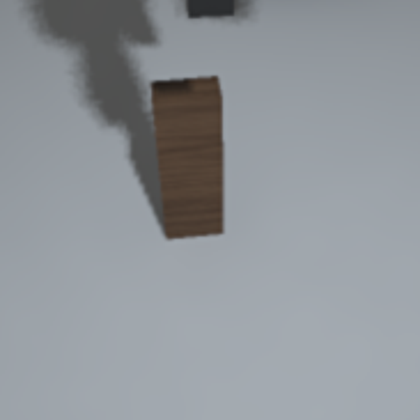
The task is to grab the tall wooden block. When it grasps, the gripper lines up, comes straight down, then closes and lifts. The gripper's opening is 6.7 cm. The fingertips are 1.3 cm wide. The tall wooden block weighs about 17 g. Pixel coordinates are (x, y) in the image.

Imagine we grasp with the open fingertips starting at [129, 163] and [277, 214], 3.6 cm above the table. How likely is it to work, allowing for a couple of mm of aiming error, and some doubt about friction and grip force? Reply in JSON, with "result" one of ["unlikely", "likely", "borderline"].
{"result": "borderline"}
